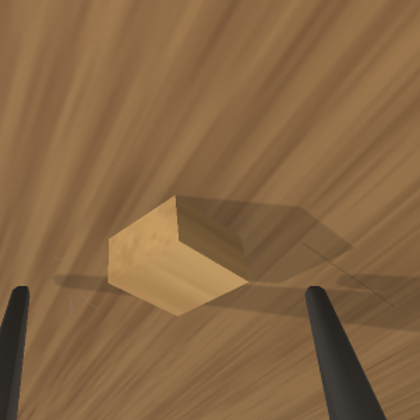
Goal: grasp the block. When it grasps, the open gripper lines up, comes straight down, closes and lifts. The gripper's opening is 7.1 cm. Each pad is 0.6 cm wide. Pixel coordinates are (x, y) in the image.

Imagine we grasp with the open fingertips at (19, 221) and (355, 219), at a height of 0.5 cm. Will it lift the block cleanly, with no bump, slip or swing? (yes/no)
no
